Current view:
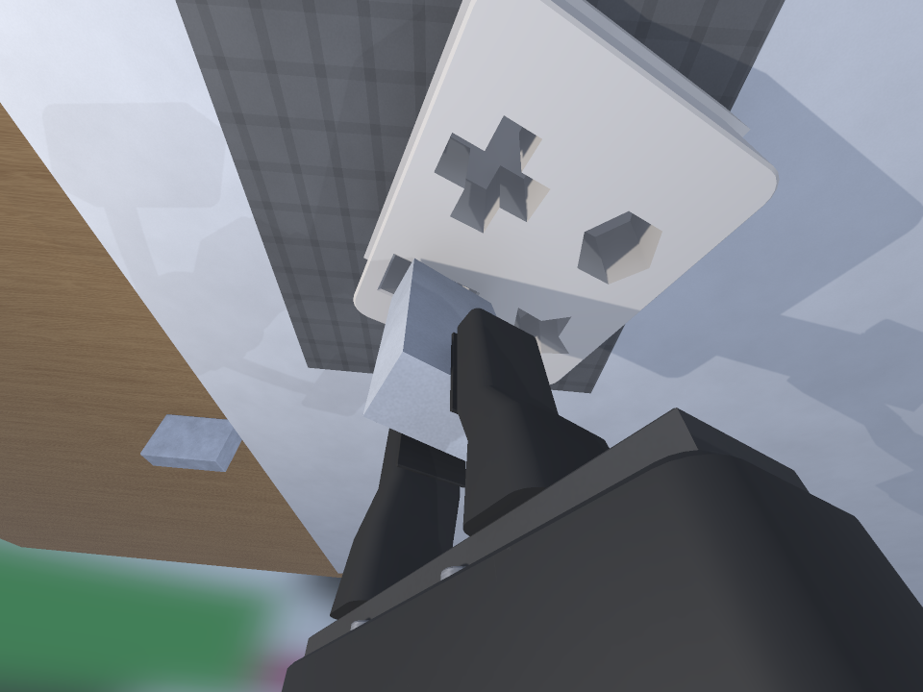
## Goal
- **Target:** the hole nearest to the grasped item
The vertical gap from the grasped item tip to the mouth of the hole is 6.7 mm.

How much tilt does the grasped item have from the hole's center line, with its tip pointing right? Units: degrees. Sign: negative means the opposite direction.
-4
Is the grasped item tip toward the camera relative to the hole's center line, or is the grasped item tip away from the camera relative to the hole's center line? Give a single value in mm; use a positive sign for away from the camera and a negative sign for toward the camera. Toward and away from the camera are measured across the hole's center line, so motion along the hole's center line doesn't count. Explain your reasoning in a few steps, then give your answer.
Tip at [442, 300], hole at [428, 291]
Gap along the axis ≈ 6.7 mm
Pushed straight in, it lands at [443, 290]
Its miss has a component of 3.8 px toward the camera
Scale that way ≈ 1.72 px/mm
Offset = 3.8 / 1.72 = 2.2 mm
Final answer: -2.2
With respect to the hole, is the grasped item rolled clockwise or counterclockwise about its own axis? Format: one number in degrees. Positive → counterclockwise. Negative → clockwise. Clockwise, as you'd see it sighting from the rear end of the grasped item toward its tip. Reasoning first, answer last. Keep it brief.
Across its tip, its midline runs from [402, 278] to [478, 321]
Matched to the hole, that would run from [401, 281] to [480, 318]
So it's rolled about 5° clockwise
Final answer: -5
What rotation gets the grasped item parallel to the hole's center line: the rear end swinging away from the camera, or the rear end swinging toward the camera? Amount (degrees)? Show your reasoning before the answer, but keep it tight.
If it were straight, the grasped item would be seen about 40° from end-on
It's seen about 19° from end-on
Its rear end leans 40 - 19 = 21° toward the camera, so its tip points away from the camera
Final answer: 21° away
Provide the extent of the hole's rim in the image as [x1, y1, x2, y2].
[379, 256, 477, 322]
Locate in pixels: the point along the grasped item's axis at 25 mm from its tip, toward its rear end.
[444, 321]
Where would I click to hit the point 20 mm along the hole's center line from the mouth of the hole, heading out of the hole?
[422, 321]
